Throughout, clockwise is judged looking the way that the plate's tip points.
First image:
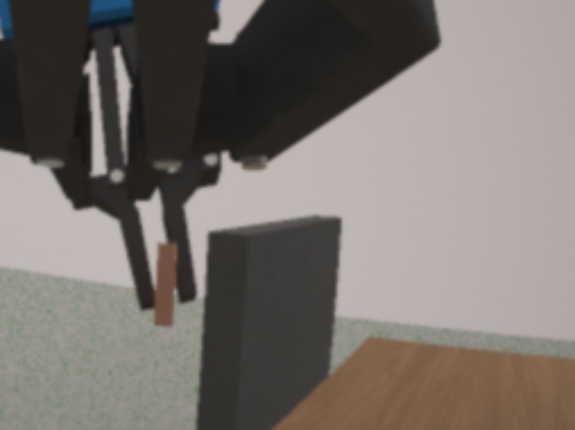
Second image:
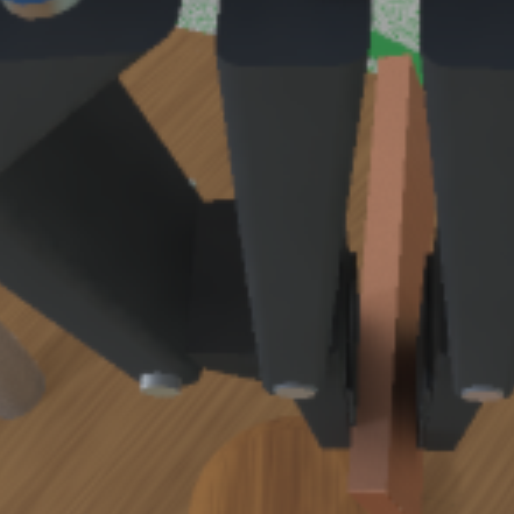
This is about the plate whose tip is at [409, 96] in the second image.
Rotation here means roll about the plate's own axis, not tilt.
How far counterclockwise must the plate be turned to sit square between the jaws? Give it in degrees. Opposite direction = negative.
-13
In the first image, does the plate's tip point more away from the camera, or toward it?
toward
